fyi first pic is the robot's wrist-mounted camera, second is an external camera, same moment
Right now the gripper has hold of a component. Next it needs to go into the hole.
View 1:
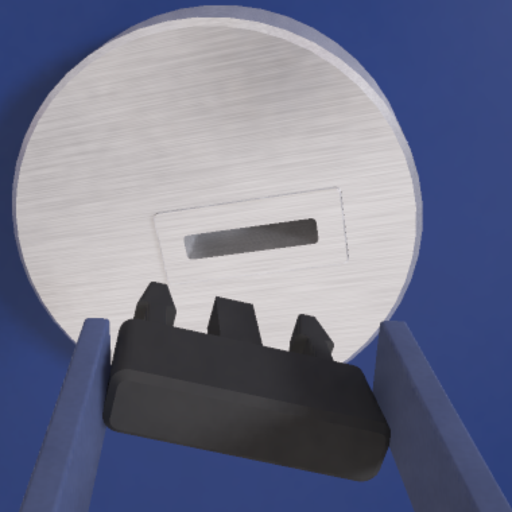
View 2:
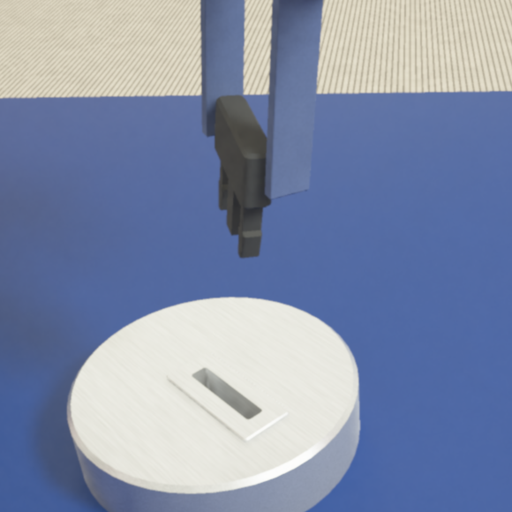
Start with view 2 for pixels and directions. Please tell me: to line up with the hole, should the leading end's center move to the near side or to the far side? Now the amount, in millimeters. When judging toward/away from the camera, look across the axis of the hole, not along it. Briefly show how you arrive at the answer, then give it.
View 2: leading end at (238, 229), hole at (225, 392)
View 1: leading end at (229, 314), hole at (250, 239)
Let g be the gap along the axis, d the offset away from view 2's camera, and s the offset to the right in view 2
s ≈ 10.5 mm
In view 2 it looks 48.2 mm out along the axis: 0.76 g + 0.66 d - 0.02 s = 48.2
In view 1 it looks -1.5 mm across the axis (right is positive): -0.96 d + 0.29 s = -1.5
Solving: g = 59.6 mm, d = 4.7 mm
Final answer: 4.7 mm to the near side
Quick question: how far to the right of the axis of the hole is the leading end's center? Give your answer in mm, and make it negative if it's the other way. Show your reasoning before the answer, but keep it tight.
Leading end at (238, 229), hole at (225, 392)
Gap along the axis ≈ 59.9 mm
Pushed straight in, it lands at (255, 379)
Its miss has a component of 30.8 px right
Scale that way ≈ 2.93 px/mm
Offset = 30.8 / 2.93 = 10.5 mm
Final answer: 10.5
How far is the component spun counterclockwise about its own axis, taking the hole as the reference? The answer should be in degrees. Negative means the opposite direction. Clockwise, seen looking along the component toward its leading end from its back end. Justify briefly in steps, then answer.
Across its leading end, its midline runs from (228, 230) to (247, 228)
Matched to the hole, that would run from (230, 232) to (245, 226)
So it's rolled about 24° clockwise
Final answer: -24
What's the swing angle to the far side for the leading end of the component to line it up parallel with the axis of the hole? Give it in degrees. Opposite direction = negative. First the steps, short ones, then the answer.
Leading end at (238, 229)
30 mm back along its center line: (243, 142)
If it were straight, that would be at (227, 139)
The difference has a component of 4.1 px to the near side
At about 1.48 px/mm, that's 4.1 / 1.48 = 2.8 mm
Its back end leans asin(2.8 / 30) = 5° that way, so its leading end points to the far side
Final answer: -5
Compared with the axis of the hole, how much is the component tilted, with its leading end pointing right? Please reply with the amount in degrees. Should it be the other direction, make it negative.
-8
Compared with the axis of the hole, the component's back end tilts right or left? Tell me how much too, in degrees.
8 degrees right
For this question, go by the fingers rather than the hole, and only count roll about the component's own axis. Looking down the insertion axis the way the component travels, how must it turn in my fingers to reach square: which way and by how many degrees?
Counterclockwise, 13 degrees
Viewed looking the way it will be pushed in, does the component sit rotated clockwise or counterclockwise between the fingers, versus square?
clockwise
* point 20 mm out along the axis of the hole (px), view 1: (244, 274)
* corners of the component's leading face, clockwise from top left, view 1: (150, 280), (317, 317), (306, 348), (142, 312)
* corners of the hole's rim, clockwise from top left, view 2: (190, 375), (205, 366), (263, 410), (248, 420)
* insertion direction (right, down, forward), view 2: [0.06, 0.82, 0.57]
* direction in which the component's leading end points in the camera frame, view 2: [-0.10, 0.78, 0.62]
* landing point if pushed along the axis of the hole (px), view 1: (250, 194)
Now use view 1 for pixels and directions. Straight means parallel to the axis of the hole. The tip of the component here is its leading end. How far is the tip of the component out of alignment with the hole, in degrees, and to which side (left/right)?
7 degrees, left
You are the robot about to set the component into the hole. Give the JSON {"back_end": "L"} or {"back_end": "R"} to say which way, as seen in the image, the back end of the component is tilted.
{"back_end": "R"}
